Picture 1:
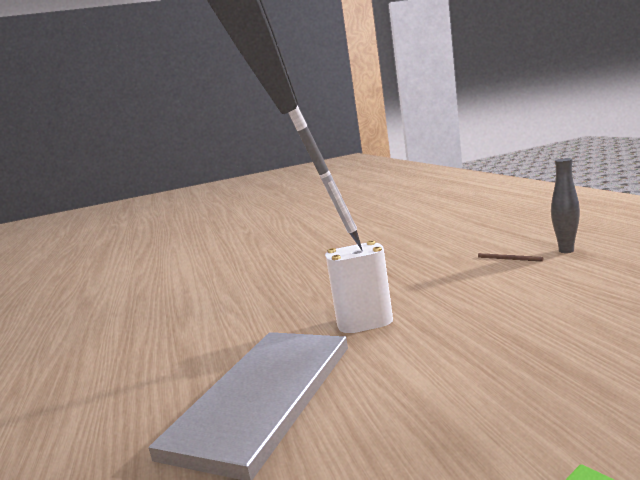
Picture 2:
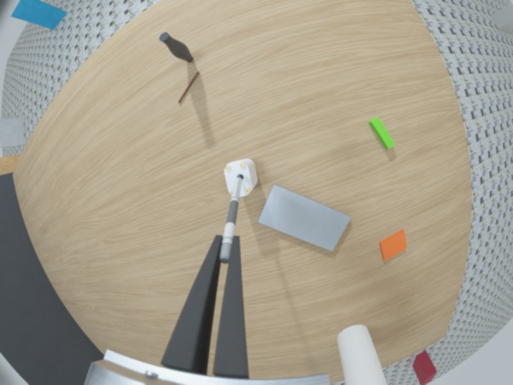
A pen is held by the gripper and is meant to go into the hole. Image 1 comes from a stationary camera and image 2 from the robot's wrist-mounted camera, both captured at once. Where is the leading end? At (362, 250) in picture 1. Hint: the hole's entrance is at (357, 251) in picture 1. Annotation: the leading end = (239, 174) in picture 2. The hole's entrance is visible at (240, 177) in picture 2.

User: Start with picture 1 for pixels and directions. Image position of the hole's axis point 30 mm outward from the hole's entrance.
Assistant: (350, 209)
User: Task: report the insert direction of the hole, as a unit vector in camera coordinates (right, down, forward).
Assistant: [0.16, 0.95, 0.27]
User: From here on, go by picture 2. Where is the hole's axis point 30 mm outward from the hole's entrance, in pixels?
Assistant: (234, 181)
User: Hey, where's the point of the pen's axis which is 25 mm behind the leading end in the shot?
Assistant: (238, 184)
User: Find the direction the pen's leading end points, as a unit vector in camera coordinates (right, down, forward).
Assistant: [0.00, -0.48, 0.88]
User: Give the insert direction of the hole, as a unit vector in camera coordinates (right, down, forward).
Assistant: [0.12, -0.21, 0.97]
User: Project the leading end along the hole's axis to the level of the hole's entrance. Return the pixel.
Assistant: (239, 174)
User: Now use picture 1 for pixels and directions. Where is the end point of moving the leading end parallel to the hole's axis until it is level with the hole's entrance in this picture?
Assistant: (362, 250)
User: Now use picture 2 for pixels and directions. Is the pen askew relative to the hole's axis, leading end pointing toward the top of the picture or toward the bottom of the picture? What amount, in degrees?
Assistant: 16.3 degrees up
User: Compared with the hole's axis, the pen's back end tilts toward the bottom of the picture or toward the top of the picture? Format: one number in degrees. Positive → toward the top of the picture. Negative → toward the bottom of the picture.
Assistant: -16.3
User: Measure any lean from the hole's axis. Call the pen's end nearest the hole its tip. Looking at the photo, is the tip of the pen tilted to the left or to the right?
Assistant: To the left.
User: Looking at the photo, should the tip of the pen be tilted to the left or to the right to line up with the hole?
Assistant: To the right.
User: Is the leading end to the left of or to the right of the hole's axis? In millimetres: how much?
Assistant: 0.2 mm left
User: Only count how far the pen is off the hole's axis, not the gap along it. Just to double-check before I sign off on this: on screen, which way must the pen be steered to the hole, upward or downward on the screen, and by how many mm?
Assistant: Downward, 3.6 mm
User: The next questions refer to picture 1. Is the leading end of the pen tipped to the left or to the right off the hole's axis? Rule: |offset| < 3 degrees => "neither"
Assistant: Right
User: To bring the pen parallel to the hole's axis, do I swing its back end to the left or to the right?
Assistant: Right
